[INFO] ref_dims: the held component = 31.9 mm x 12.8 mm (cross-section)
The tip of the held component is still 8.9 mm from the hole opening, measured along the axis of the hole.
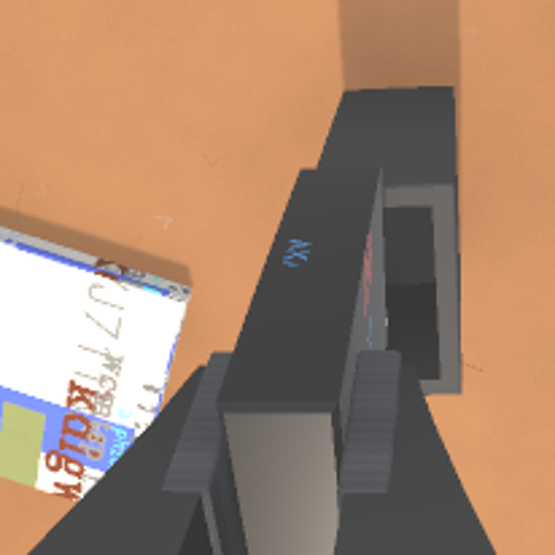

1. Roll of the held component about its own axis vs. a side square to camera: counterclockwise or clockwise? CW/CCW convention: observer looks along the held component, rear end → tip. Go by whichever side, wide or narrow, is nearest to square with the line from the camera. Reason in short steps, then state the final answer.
Across its tip, its midline runs from [313, 254] to [379, 253]
Square to the camera, that would run from [313, 247] to [378, 260]
So it's rolled about 14° counterclockwise
Answer: counterclockwise
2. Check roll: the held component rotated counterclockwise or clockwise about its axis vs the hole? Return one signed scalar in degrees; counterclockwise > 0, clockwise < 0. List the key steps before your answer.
Across its tip, its midline runs from [313, 254] to [379, 253]
Matched to the hole, that would run from [313, 255] to [379, 252]
So it's rolled about 2° clockwise
Answer: -2
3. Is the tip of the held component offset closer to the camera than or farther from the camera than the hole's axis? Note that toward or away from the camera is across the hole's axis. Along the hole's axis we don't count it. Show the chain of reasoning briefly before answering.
Tip at [346, 254], hole at [389, 298]
Gap along the axis ≈ 8.9 mm
Pushed straight in, it lands at [350, 231]
Its miss has a component of 60.1 px closer to the camera
Scale that way ≈ 4.94 px/mm
Offset = 60.1 / 4.94 = 12.2 mm
Answer: closer
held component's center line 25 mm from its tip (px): [329, 331]
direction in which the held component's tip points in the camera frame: [0.00, -0.59, 0.81]
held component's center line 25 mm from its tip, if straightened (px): [329, 331]
